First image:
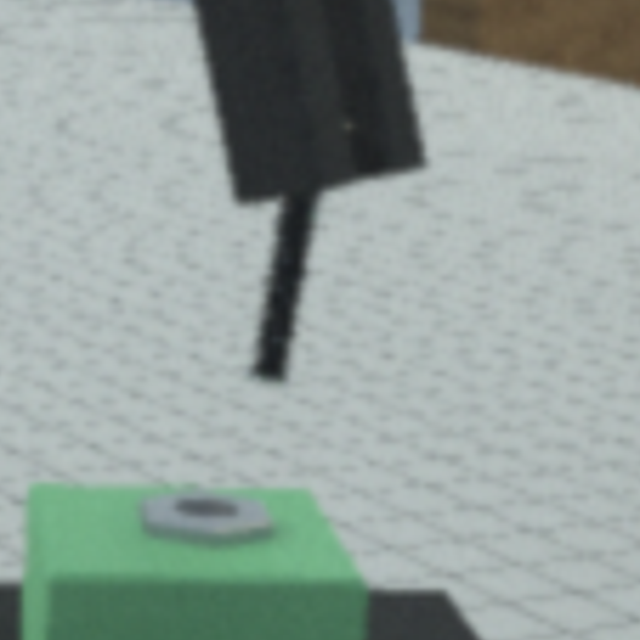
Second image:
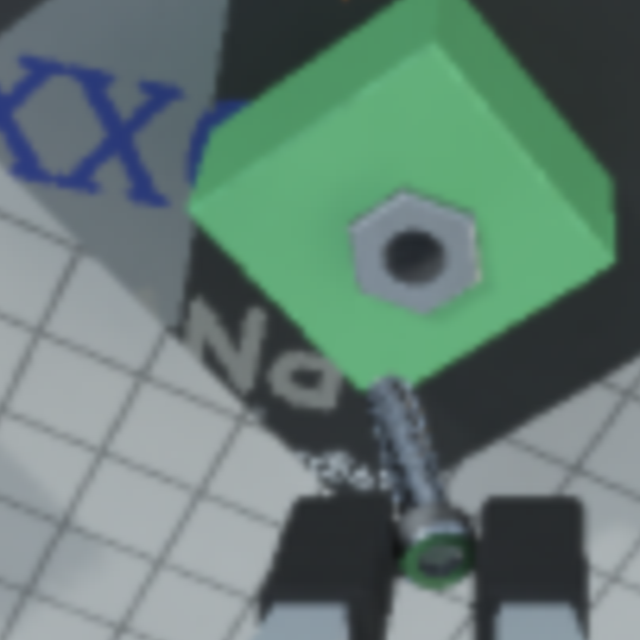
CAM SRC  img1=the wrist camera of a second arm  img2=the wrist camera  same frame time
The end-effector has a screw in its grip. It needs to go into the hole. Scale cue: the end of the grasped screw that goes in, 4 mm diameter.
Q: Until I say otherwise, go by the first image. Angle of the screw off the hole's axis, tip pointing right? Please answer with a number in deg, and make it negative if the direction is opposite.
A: -7

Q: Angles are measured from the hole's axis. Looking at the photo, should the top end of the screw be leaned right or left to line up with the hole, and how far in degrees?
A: Left, 7°
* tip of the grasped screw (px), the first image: (267, 381)
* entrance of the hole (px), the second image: (414, 258)

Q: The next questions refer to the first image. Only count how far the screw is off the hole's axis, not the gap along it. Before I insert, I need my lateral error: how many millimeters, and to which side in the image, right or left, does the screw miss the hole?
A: 4.3 mm, right
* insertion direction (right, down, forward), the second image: [0.00, -0.57, 0.82]
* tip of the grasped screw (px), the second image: (388, 393)
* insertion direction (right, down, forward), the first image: [-0.03, 0.92, 0.39]
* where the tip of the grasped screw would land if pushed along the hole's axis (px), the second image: (398, 313)
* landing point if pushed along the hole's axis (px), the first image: (257, 525)
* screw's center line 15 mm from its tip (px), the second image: (422, 504)

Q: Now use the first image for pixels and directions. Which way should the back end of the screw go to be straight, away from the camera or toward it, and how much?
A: Toward the camera, 12 degrees.

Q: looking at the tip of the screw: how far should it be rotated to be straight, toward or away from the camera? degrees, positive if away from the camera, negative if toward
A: +12°
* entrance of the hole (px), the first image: (206, 508)

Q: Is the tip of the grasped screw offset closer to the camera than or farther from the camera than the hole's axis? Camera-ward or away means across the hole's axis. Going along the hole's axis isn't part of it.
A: closer

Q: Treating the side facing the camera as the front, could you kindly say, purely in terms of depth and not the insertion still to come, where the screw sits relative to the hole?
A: In front of it
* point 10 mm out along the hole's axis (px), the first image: (213, 392)
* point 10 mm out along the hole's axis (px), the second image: (407, 320)
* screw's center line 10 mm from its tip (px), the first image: (289, 260)
